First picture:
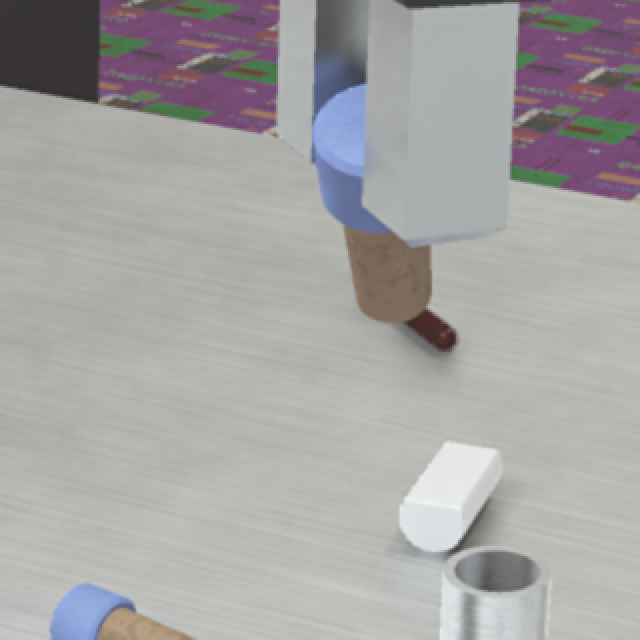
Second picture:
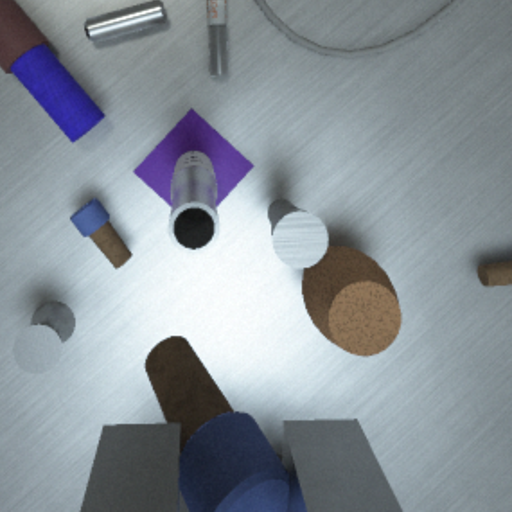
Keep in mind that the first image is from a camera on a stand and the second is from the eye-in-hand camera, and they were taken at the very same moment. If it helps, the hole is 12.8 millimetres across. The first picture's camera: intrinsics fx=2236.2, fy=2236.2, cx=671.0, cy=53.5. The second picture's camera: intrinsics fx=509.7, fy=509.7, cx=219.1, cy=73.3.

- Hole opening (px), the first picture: [497, 571]
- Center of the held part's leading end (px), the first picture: [393, 292]
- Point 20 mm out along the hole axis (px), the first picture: [504, 446]
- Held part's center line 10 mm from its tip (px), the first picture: [389, 248]
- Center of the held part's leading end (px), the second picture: [167, 357]
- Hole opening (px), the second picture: [194, 228]
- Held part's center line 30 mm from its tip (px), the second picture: [236, 486]
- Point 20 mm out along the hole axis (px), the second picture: [194, 248]
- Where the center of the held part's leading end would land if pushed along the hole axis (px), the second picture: [175, 281]
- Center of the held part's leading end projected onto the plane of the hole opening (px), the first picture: [382, 573]

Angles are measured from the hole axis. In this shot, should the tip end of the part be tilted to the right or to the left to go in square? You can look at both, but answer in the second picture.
It should be tilted to the right.

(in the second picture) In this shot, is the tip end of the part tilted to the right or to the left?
It's tilted to the left.

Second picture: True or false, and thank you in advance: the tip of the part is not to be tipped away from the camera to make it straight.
False

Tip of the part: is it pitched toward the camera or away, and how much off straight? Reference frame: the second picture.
Toward, 17.2°

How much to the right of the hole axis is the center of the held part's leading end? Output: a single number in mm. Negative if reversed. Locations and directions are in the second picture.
-4.9

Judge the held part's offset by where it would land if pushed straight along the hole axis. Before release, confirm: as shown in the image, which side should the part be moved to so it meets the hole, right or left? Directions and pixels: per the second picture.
Right

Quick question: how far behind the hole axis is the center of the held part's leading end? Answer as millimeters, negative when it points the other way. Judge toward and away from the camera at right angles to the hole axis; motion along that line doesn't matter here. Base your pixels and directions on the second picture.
16.2

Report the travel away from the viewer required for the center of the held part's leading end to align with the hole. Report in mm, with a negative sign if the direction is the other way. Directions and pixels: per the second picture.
-16.2

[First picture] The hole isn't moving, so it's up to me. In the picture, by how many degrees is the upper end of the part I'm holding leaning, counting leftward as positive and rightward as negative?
4.2°

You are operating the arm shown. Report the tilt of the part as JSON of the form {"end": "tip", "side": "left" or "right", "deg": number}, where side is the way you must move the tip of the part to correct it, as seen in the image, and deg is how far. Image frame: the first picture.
{"end": "tip", "side": "left", "deg": 4.2}
